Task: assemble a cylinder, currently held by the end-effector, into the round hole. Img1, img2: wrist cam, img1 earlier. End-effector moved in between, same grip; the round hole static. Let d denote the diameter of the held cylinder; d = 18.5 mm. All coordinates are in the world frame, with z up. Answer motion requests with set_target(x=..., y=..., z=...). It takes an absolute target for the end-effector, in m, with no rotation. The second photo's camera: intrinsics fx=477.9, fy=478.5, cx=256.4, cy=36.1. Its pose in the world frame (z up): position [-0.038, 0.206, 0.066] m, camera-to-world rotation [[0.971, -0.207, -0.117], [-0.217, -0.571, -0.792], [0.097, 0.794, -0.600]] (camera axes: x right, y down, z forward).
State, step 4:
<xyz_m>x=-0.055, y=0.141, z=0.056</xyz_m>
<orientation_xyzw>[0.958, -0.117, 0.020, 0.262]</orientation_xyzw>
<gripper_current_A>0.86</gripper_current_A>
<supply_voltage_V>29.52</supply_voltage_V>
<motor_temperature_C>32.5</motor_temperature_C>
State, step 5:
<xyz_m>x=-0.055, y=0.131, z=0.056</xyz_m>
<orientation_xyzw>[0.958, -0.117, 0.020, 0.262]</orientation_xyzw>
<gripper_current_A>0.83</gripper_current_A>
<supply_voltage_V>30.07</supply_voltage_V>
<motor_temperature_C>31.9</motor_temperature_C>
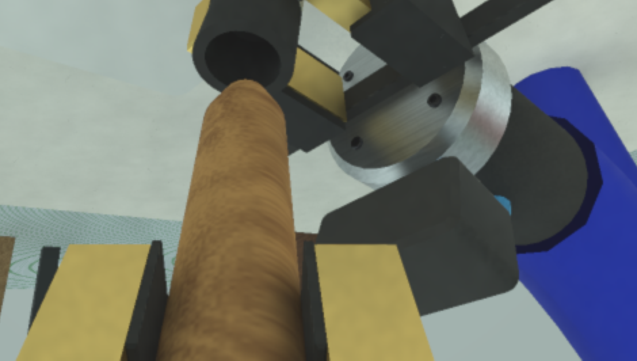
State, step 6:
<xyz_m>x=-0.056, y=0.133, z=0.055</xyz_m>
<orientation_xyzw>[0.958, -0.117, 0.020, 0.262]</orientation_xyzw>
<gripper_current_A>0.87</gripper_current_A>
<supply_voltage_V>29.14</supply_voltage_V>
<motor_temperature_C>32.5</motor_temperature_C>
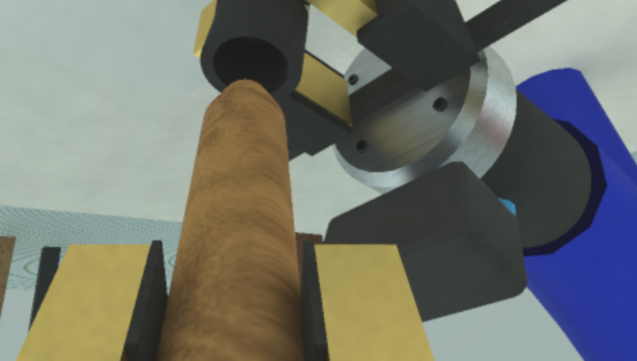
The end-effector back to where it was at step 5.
set_target(x=-0.055, y=0.131, z=0.056)
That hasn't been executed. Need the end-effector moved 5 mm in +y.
set_target(x=-0.056, y=0.138, z=0.055)
